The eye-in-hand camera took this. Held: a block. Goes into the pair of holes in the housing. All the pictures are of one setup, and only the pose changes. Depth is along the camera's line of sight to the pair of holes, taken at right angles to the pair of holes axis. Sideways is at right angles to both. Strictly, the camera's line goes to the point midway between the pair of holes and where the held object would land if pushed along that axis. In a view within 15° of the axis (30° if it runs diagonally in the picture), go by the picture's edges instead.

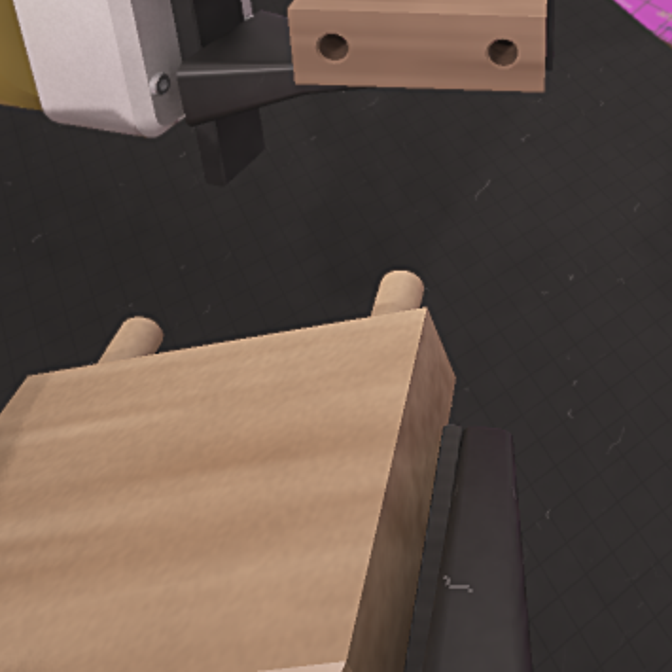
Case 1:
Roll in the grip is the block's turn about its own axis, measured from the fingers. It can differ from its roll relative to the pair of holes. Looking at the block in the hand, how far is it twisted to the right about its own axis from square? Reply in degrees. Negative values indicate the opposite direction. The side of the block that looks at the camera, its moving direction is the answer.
-16

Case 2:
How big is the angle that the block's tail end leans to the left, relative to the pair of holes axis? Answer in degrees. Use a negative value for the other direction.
0

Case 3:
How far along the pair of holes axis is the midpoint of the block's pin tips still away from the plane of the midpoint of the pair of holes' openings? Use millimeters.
67.7 mm

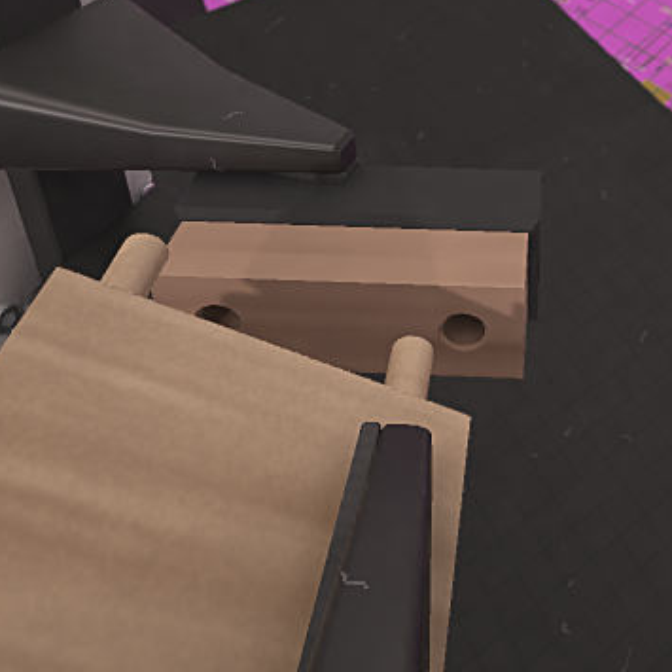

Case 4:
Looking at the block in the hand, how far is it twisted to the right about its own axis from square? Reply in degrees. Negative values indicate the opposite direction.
28

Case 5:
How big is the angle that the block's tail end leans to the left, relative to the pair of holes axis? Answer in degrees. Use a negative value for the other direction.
-2

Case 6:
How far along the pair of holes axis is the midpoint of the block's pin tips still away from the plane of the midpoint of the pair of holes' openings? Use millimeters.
9.1 mm

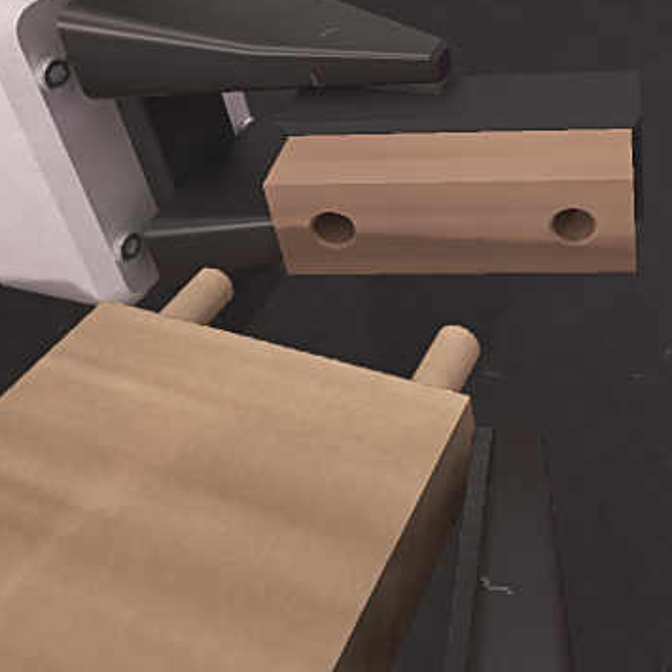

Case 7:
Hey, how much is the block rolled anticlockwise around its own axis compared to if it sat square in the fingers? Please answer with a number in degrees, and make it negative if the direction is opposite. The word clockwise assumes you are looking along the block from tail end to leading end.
6

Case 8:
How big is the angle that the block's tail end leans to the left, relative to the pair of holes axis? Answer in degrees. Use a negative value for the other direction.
16

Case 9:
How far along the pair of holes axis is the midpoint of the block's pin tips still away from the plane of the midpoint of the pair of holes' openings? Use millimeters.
16.5 mm

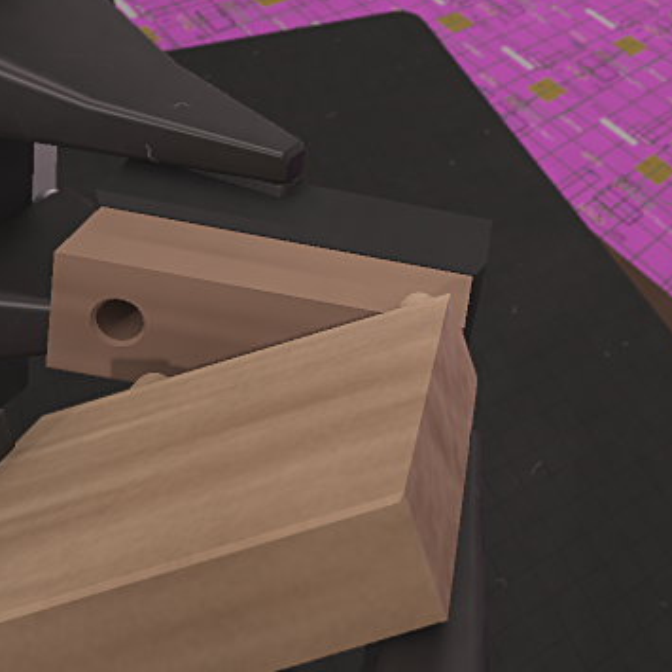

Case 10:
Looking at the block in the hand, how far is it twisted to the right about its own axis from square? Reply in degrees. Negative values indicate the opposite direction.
-19

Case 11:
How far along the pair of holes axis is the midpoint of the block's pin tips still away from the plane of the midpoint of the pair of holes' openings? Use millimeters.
1.7 mm

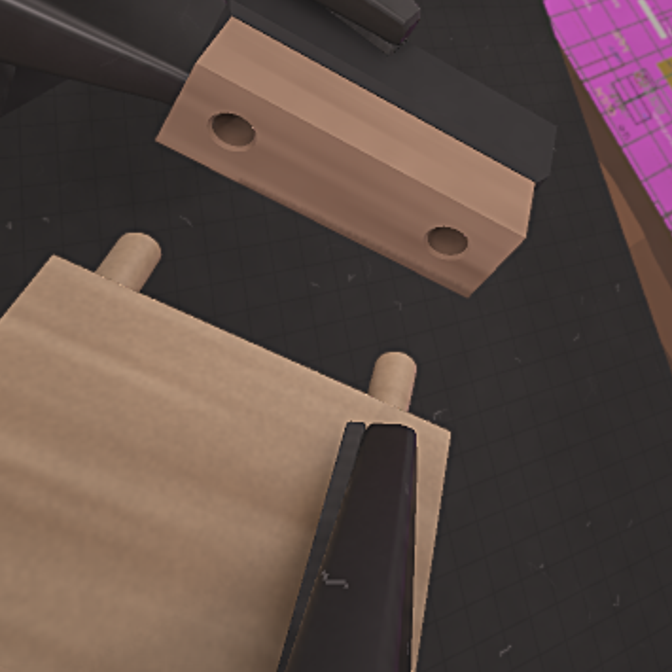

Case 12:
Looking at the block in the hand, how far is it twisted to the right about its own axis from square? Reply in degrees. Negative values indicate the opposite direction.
31

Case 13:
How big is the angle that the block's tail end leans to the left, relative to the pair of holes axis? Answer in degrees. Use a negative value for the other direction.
-1

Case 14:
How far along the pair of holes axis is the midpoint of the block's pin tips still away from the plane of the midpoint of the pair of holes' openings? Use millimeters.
18.4 mm
